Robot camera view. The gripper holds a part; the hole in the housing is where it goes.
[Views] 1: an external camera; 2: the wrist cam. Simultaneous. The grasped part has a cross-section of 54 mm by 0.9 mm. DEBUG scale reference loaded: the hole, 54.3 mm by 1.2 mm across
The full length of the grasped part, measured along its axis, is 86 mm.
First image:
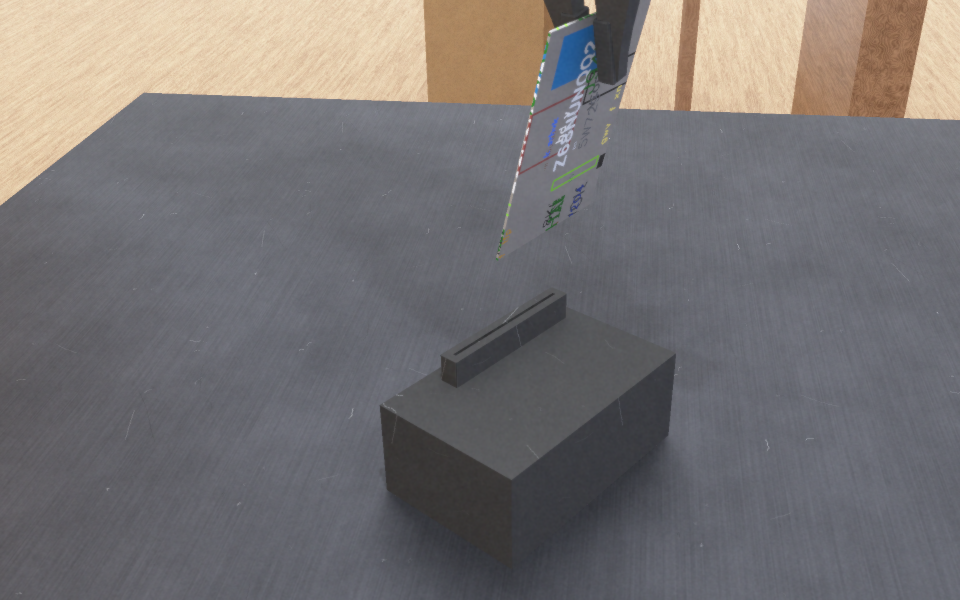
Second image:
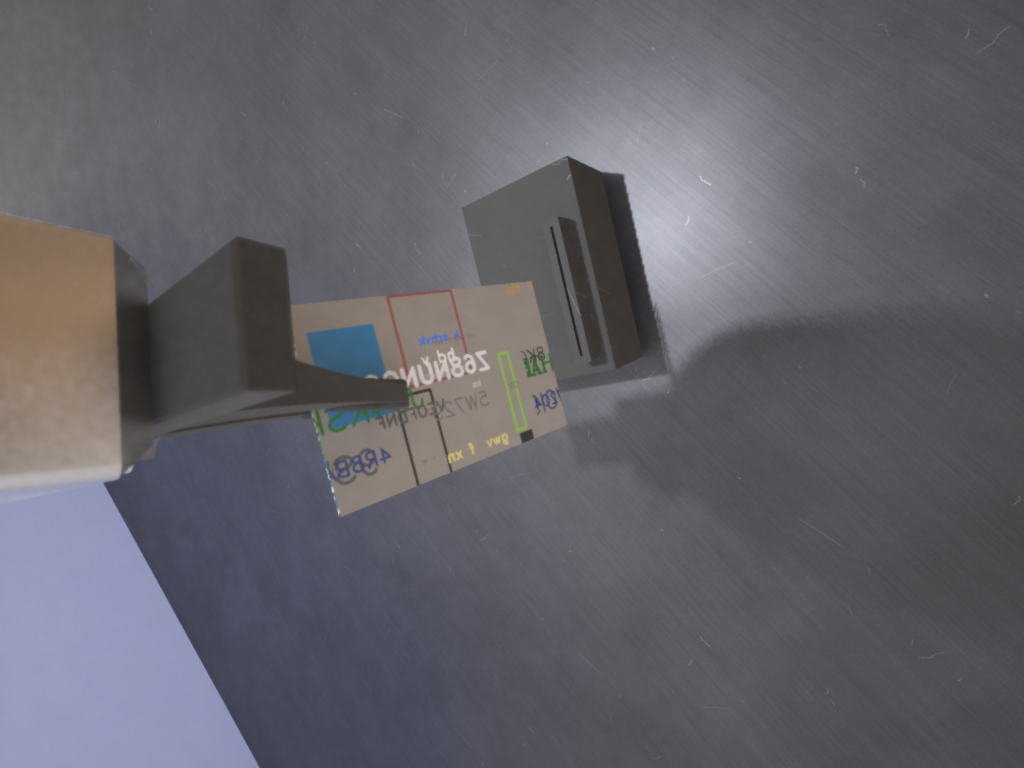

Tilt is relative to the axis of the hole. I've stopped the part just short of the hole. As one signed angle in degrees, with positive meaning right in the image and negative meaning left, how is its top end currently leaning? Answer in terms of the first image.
11°
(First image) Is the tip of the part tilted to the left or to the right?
The tip is tilted to the left.
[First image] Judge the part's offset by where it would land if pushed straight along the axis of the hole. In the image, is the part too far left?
No
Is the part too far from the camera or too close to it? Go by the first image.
Too far from the camera, by 17.7 mm.
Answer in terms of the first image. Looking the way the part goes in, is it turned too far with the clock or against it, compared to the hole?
Against it
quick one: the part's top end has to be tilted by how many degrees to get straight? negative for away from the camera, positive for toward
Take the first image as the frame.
-11°
